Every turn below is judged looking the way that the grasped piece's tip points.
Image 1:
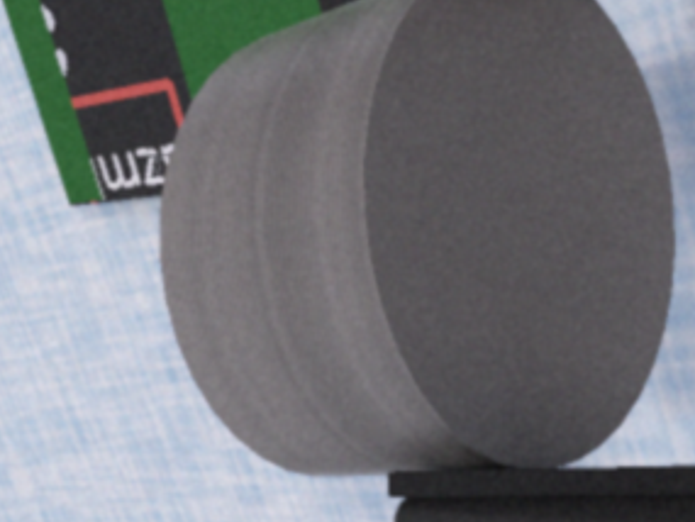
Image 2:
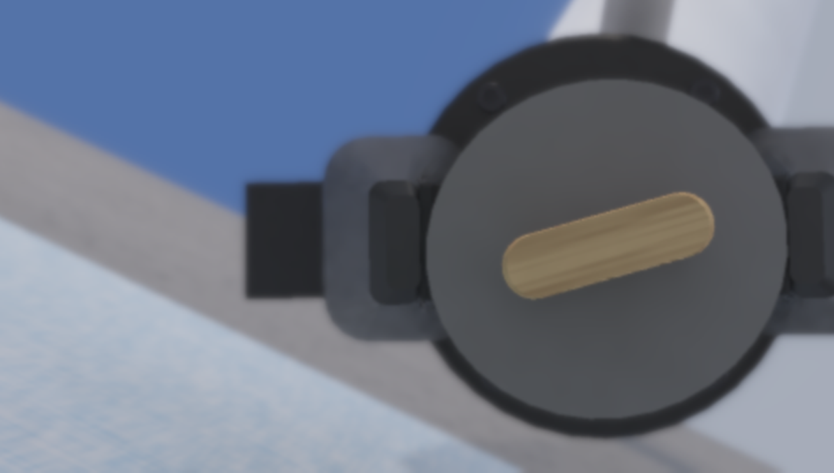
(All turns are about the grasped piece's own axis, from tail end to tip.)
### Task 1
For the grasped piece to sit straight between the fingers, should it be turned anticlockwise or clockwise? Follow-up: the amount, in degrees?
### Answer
15° anticlockwise
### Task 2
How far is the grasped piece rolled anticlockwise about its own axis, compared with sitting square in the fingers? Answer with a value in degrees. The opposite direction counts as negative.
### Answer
-15
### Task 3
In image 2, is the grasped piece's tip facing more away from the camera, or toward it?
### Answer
toward
